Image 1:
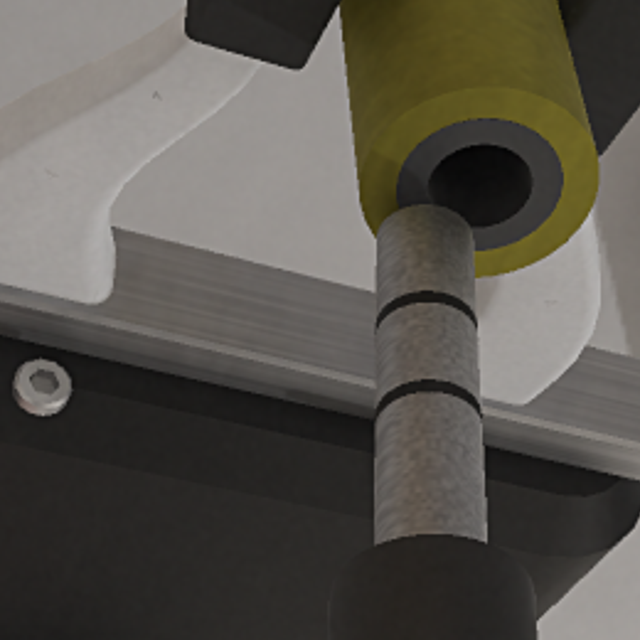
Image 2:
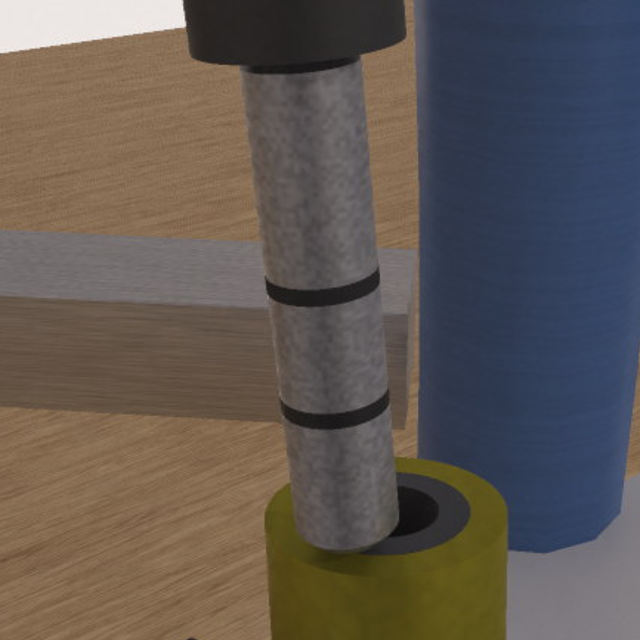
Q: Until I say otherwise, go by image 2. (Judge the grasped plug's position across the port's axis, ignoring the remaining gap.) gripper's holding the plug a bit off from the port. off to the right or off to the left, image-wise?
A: to the left

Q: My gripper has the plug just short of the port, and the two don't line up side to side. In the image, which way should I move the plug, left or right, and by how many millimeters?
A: Right, 2.4 mm

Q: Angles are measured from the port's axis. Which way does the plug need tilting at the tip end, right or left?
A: Left

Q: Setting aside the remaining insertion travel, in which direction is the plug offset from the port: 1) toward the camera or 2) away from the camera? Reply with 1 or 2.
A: 1

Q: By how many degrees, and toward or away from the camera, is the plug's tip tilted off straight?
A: 4 degrees, away from the camera.

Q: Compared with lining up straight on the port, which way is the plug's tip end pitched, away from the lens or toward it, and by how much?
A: Away from the lens, 4°

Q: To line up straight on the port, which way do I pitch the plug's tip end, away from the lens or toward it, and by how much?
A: Toward the lens, 4°
